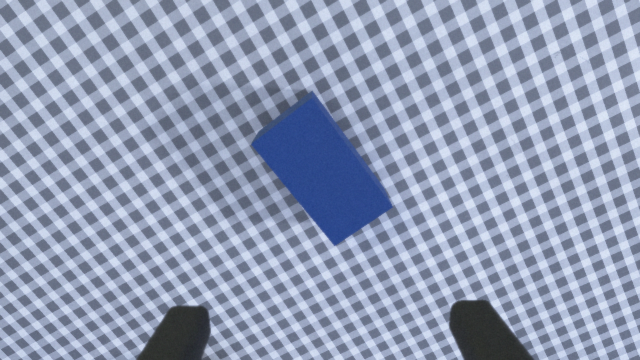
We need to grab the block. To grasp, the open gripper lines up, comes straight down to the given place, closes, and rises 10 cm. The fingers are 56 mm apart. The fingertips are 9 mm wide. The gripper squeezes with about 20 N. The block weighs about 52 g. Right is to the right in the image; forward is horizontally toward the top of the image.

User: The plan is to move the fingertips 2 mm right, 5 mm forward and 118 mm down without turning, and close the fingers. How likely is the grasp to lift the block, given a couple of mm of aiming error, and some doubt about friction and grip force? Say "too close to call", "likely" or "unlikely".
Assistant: too close to call

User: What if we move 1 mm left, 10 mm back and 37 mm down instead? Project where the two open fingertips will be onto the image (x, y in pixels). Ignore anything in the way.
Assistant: (237, 274) and (409, 270)
